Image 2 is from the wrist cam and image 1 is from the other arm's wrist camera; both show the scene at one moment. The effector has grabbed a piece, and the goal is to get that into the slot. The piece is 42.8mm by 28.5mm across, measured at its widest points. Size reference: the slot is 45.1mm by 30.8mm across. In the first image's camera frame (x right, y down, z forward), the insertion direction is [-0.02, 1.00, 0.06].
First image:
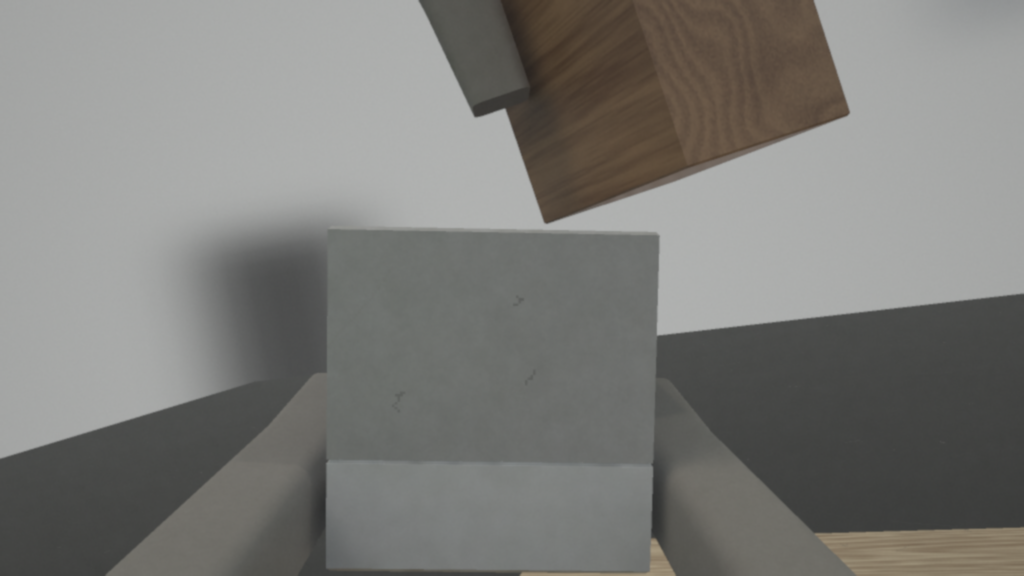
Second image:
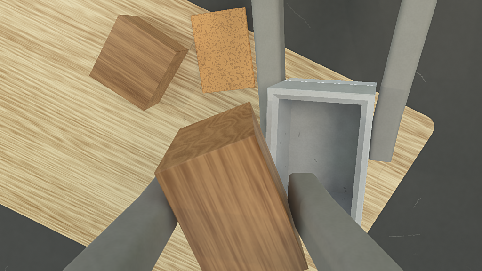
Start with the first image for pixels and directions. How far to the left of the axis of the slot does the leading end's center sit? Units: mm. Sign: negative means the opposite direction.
-28.1

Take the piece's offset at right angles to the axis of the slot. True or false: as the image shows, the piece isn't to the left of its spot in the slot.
True

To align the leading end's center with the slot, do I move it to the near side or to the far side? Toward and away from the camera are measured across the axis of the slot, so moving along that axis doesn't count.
near side

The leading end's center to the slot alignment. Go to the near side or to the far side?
near side

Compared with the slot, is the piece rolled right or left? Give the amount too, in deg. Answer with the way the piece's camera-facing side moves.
right, 22.5°

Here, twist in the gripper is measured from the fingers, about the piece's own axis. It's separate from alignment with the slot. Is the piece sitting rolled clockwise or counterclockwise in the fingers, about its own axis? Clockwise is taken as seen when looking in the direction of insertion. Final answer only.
counterclockwise

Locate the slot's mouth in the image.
(494, 231)

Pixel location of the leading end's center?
(680, 176)

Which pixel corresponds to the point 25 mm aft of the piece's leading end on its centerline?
(629, 21)

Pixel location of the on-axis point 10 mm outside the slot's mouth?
(495, 164)

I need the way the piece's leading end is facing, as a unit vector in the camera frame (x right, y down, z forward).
[0.32, 0.95, 0.04]

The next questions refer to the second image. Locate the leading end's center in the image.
(235, 165)

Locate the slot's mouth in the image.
(313, 160)

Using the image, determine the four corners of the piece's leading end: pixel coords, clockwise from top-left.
(179, 128), (249, 101), (288, 199), (222, 223)

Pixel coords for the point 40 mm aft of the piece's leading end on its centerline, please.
(234, 213)

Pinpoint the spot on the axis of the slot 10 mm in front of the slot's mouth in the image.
(309, 168)

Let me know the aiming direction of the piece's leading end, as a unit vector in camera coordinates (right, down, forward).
[-0.01, -0.27, 0.96]

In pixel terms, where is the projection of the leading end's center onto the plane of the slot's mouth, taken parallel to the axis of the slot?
(243, 158)

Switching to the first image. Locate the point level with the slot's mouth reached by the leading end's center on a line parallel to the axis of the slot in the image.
(678, 234)
